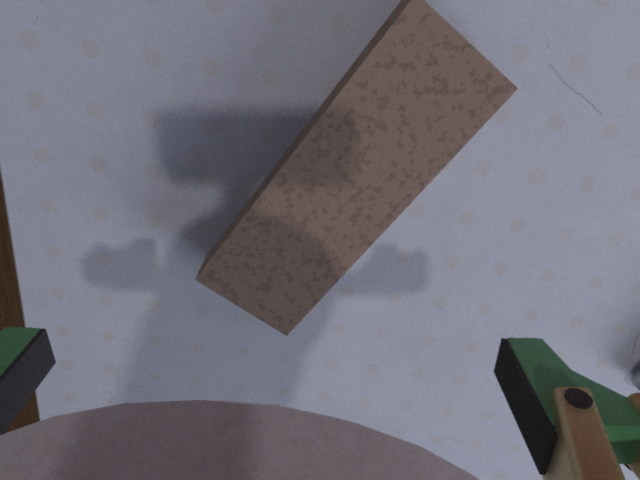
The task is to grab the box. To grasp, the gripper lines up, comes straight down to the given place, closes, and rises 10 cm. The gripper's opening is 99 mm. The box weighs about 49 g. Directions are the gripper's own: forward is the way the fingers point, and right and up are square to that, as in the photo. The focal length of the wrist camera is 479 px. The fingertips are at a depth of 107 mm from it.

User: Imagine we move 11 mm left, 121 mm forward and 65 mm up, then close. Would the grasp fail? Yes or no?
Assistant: Yes
